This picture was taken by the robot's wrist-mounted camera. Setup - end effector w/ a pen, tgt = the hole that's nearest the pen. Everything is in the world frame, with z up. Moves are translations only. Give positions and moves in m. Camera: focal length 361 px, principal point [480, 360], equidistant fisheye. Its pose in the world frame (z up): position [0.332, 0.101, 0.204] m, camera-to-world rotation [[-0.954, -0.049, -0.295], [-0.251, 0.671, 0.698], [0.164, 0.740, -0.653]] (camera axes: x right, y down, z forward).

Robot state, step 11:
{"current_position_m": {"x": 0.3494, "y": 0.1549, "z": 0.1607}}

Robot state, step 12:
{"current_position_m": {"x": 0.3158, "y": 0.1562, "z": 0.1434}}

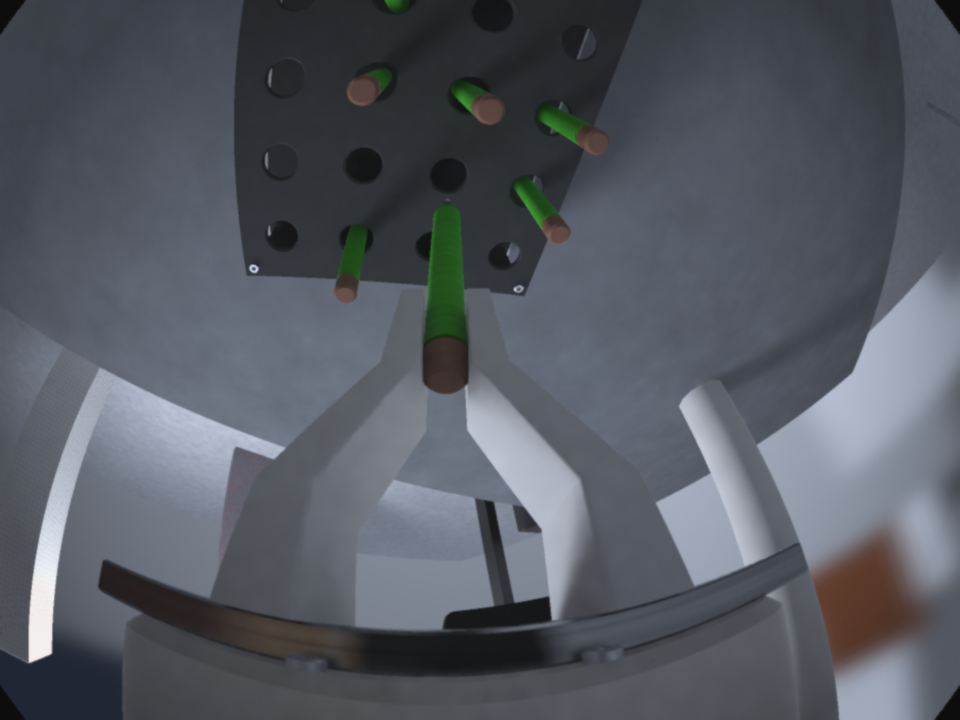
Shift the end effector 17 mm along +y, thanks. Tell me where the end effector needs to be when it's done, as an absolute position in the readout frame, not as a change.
{"x": 0.3158, "y": 0.1732, "z": 0.1434}

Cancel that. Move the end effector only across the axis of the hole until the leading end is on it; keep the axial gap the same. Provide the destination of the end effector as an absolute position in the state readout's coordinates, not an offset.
{"x": 0.3137, "y": 0.1534, "z": 0.1434}
